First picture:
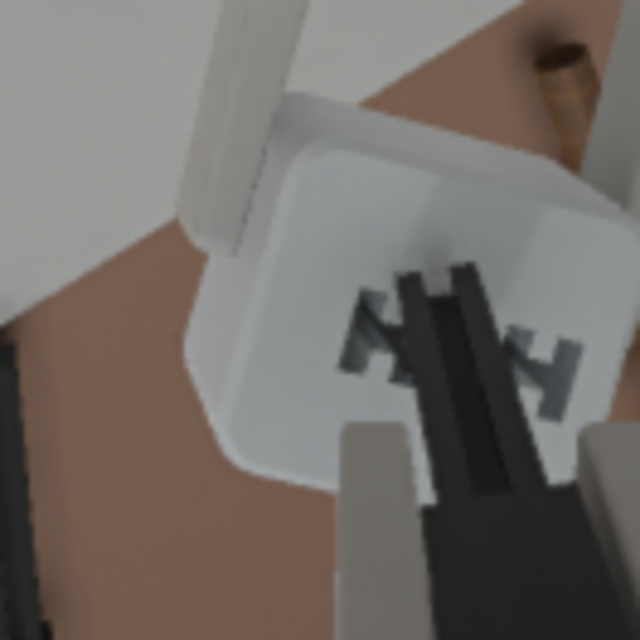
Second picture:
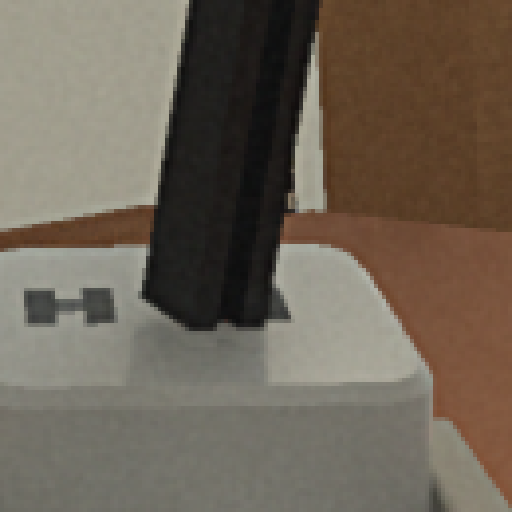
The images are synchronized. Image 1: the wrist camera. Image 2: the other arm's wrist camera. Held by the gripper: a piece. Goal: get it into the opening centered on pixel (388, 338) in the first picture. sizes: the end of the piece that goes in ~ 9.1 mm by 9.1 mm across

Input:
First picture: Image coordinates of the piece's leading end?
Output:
[441, 308]
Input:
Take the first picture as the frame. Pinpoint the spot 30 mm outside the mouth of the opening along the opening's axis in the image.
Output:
[466, 442]
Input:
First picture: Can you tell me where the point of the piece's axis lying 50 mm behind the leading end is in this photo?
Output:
[494, 516]
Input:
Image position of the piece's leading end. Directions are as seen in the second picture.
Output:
[201, 313]
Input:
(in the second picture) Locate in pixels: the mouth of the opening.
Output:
[239, 303]
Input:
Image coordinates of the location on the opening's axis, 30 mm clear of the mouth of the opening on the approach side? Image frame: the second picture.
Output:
[241, 18]
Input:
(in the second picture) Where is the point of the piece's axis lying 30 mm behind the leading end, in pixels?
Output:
[251, 19]
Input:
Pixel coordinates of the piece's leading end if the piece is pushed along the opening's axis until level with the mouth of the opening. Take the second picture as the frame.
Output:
[201, 322]
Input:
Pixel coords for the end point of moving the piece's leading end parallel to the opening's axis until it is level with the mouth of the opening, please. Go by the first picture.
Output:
[439, 305]
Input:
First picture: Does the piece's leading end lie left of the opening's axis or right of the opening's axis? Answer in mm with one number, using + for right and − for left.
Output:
5.7
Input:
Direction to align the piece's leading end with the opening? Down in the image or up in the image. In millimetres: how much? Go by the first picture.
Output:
Down, 3.3 mm
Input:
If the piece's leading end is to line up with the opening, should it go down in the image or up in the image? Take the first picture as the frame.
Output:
Down
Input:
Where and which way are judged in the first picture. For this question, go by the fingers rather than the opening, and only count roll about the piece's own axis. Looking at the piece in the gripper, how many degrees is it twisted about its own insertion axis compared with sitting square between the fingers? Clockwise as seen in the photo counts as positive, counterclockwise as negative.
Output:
-10°
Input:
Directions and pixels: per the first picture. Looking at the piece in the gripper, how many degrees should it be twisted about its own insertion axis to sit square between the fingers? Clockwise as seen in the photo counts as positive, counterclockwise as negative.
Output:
10°
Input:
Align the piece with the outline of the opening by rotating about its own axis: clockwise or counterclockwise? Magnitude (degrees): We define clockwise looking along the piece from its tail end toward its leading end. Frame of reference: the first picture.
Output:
Clockwise, 27 deg
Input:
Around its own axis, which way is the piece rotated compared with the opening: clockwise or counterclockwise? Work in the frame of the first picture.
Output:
Counterclockwise
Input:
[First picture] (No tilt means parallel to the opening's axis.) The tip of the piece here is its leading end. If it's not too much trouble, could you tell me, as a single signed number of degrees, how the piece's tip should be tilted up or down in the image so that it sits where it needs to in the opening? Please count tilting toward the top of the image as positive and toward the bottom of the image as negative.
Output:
-2°
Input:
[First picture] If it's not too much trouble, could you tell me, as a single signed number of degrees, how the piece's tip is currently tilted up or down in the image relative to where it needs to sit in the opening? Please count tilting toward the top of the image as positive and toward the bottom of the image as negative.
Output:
+2°
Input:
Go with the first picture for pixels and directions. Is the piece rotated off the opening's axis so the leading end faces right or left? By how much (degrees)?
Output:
Right, 11 deg
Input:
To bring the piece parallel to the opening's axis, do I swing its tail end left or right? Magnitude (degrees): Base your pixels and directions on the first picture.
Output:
Right, 11 deg
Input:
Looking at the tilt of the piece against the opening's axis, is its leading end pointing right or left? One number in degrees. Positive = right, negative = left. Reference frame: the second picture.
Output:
-9
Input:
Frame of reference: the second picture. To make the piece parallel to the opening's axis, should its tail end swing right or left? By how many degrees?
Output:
Left, 9 deg
